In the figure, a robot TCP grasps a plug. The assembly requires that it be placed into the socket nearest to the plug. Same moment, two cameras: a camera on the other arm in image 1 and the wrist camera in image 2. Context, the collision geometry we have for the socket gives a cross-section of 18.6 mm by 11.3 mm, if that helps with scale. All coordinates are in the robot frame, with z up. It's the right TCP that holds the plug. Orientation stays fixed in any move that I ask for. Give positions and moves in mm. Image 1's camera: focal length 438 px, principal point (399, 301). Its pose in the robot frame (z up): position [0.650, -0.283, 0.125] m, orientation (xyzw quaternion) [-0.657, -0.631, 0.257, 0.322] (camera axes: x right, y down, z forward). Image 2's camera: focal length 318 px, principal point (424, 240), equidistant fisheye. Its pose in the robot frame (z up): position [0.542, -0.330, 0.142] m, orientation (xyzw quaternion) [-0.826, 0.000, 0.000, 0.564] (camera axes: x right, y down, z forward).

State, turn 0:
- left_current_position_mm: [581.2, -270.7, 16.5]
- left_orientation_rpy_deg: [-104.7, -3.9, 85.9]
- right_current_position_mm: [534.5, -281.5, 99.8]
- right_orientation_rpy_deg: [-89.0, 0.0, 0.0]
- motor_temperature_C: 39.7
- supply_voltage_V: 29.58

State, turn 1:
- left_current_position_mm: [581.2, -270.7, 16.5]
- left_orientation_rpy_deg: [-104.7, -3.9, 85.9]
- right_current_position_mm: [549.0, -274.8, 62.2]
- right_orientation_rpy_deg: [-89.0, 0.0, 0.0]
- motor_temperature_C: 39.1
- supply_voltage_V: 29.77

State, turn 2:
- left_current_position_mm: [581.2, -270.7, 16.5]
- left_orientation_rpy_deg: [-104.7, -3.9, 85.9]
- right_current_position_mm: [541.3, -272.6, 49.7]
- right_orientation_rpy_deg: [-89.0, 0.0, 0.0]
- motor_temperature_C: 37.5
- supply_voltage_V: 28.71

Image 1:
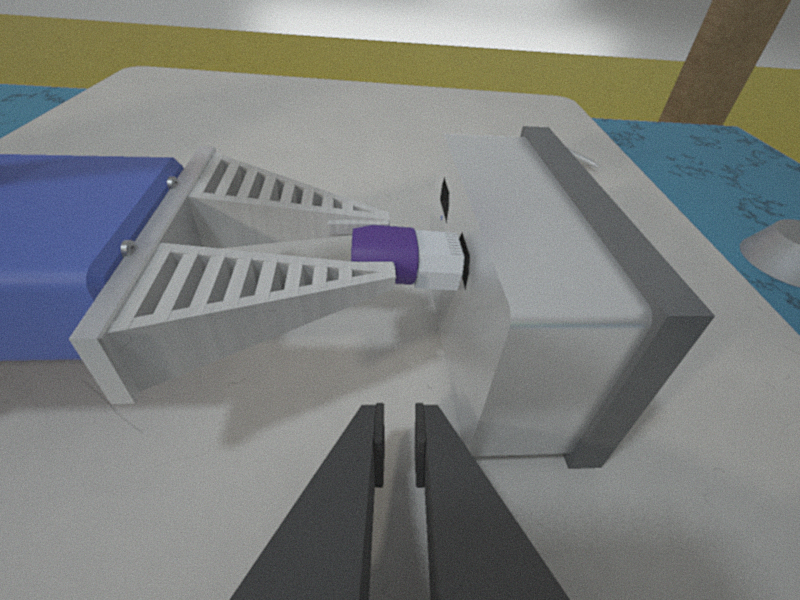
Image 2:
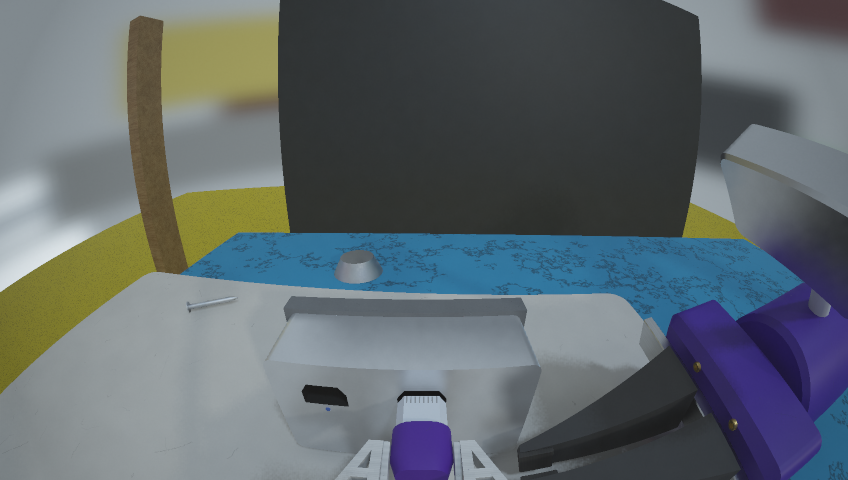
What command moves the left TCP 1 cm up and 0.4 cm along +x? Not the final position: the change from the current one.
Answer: [4.0, 0.0, 10.0]
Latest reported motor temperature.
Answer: 37.5 C
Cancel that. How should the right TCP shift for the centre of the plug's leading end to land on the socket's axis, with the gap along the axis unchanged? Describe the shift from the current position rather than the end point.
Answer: [0.0, 0.0, 0.3]
